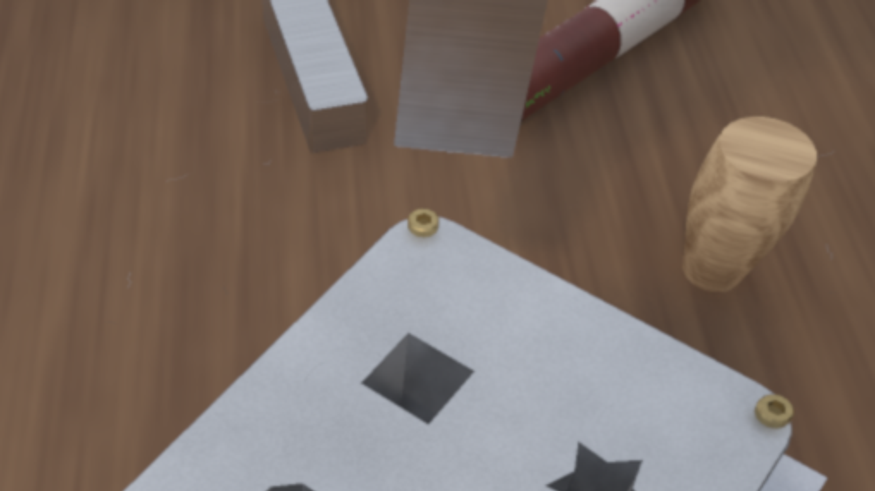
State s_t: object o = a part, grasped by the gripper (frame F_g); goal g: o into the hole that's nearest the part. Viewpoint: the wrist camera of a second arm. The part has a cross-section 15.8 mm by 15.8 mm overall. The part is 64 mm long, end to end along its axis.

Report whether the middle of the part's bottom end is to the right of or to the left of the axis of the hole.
right
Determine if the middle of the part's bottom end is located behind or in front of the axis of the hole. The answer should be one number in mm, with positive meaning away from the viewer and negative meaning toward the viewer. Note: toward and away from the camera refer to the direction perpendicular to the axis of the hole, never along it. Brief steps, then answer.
Tip at (454, 117), hole at (418, 377)
Gap along the axis ≈ 66.2 mm
Pushed straight in, it lands at (420, 395)
Its miss has a component of 17.6 px toward the viewer
Scale that way ≈ 4.15 px/mm
Offset = 17.6 / 4.15 = 4.2 mm
Final answer: -4.2
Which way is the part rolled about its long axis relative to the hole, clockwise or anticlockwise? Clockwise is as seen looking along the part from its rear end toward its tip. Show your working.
Across its tip, its midline runs from (402, 112) to (507, 122)
Matched to the hole, that would run from (411, 96) to (499, 139)
So it's rolled about 32° anticlockwise
Final answer: anticlockwise
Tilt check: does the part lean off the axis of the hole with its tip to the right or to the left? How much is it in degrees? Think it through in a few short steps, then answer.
Tip at (454, 117)
10 mm back along its center line: (464, 53)
If it were straight, that would be at (462, 55)
The difference has a component of 2.3 px to the right
At about 7.71 px/mm, that's 2.3 / 7.71 = 0.3 mm
Its rear end leans asin(0.3 / 10) = 2° that way, so its tip points to the left
Final answer: 2° left
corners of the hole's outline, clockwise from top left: (408, 332), (475, 371), (428, 425), (360, 383)
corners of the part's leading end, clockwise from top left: (405, 80), (507, 90), (506, 157), (398, 146)
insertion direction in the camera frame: [0.00, 0.54, 0.84]
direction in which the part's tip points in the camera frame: [-0.04, 0.57, 0.82]
